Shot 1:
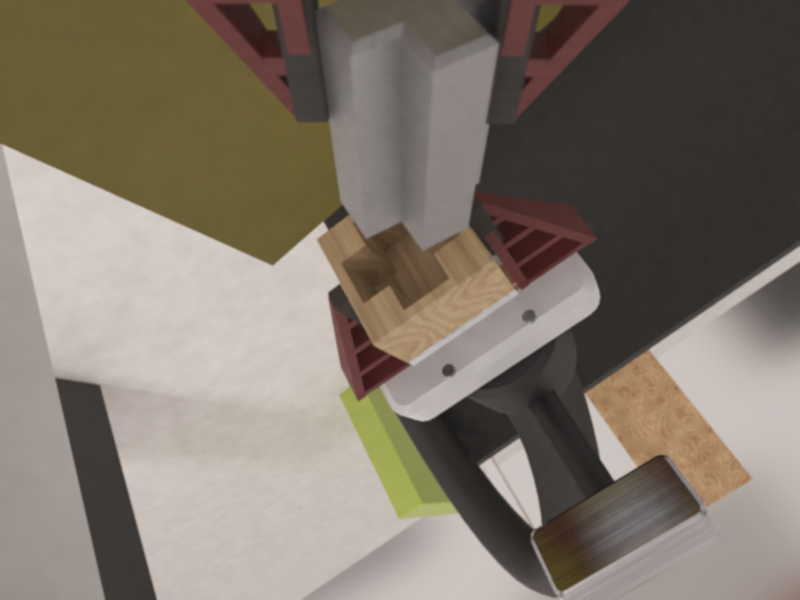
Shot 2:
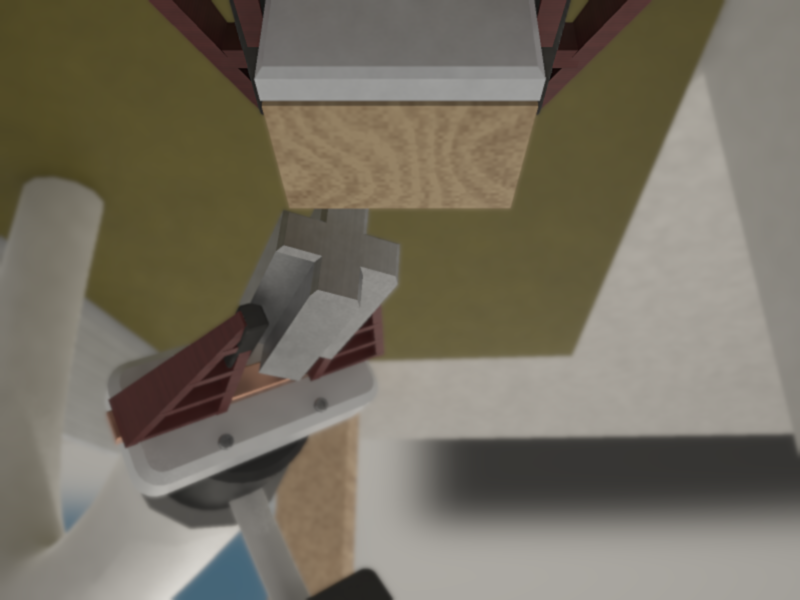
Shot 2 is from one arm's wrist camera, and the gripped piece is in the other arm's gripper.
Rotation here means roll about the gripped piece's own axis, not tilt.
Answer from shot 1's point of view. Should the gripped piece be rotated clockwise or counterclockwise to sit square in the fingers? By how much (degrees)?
clockwise, 31°

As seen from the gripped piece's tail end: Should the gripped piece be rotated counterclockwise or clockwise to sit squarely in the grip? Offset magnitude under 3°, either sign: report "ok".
clockwise

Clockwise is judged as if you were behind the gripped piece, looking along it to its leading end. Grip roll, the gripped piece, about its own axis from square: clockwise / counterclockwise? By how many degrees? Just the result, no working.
counterclockwise, 31°

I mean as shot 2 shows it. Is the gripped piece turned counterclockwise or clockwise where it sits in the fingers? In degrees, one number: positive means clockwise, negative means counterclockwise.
31
